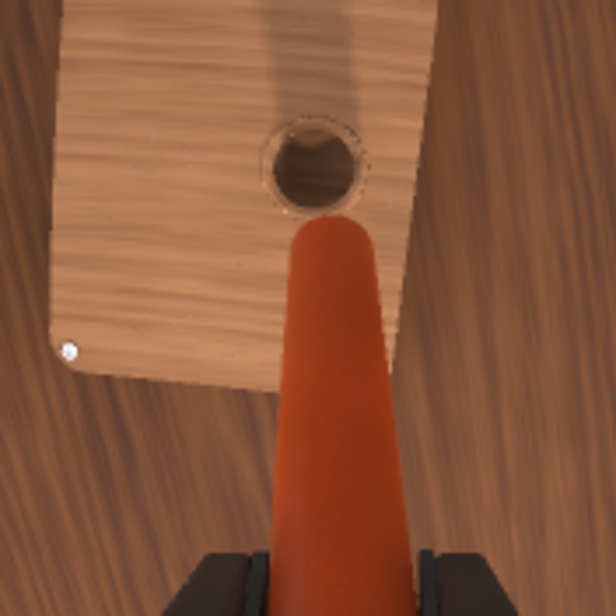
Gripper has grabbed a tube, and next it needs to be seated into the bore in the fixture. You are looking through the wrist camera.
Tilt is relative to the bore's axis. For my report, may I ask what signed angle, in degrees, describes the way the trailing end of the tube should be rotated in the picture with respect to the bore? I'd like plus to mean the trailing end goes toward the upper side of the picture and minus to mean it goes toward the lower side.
+10°
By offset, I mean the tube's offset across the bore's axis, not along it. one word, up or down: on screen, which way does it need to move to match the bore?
up
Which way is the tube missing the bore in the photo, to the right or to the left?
It's missing it to the right.
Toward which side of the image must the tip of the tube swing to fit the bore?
Right
